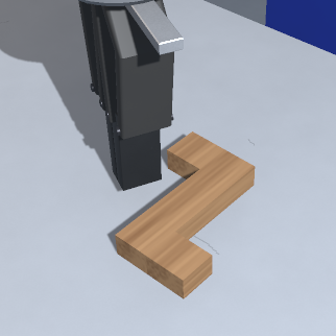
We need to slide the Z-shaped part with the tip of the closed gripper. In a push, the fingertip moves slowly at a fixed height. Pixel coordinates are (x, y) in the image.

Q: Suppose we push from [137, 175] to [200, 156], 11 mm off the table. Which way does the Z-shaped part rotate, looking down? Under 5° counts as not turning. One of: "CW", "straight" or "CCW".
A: CW
